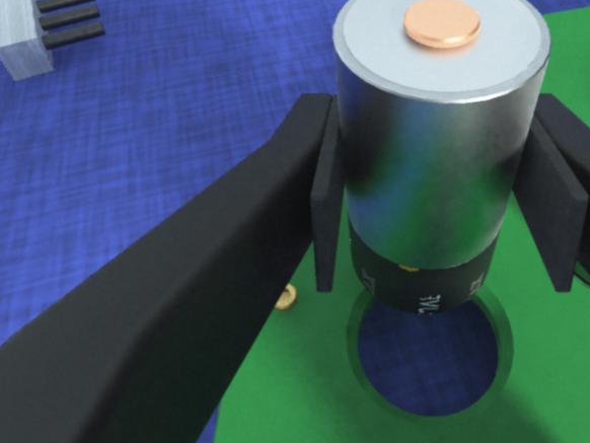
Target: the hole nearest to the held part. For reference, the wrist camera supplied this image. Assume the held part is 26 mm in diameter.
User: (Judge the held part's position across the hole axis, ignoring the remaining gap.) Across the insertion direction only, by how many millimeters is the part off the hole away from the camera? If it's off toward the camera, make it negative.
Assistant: +12.1 mm
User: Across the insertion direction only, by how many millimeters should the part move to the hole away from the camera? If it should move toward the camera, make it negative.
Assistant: -12.1 mm
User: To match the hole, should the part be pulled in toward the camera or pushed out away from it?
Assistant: Pulled in
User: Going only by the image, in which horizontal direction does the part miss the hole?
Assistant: Leftward
